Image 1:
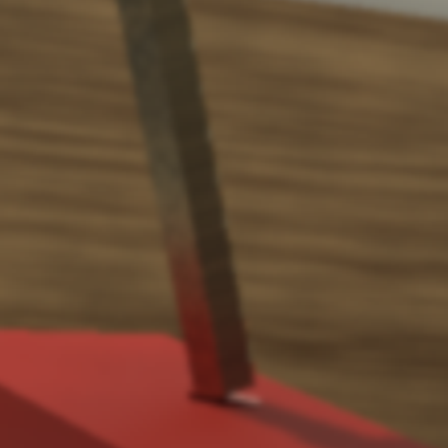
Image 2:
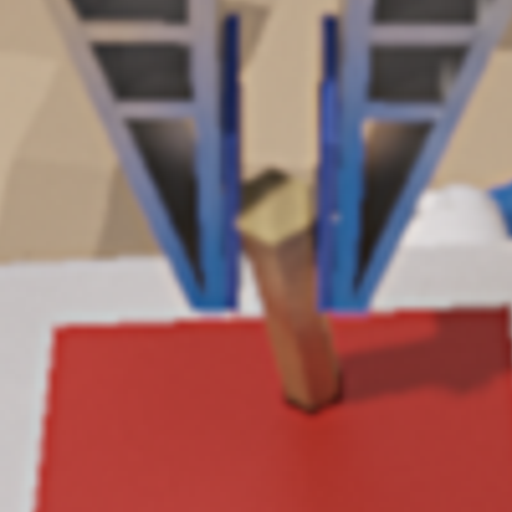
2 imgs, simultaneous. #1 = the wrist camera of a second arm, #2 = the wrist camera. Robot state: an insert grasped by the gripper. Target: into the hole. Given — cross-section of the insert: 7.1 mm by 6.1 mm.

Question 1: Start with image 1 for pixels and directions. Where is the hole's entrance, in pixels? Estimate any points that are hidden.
[224, 399]
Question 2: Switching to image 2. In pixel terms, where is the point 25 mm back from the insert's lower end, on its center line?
[299, 326]
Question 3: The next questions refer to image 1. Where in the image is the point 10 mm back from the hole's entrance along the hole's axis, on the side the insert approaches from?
[237, 300]
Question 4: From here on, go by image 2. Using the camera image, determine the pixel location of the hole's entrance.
[312, 387]
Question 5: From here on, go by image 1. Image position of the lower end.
[225, 384]
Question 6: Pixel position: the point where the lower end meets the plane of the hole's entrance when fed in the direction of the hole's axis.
[223, 399]
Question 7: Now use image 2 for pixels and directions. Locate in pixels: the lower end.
[311, 382]
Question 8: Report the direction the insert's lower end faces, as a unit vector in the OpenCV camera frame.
[0.06, 0.31, 0.95]
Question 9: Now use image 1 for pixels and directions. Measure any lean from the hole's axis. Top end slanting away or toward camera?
toward
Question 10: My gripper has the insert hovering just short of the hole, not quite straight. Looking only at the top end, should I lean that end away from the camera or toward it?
Away from the camera.
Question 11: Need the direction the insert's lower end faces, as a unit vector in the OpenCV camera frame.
[0.16, 0.90, 0.42]
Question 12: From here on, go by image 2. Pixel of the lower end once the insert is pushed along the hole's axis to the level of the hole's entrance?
[312, 389]
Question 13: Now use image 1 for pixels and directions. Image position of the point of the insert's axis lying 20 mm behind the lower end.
[188, 190]
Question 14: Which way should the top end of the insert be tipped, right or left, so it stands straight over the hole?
It should be tipped right.
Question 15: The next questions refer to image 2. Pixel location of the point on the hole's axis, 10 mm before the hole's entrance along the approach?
[306, 340]
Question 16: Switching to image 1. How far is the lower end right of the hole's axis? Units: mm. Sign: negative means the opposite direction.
0
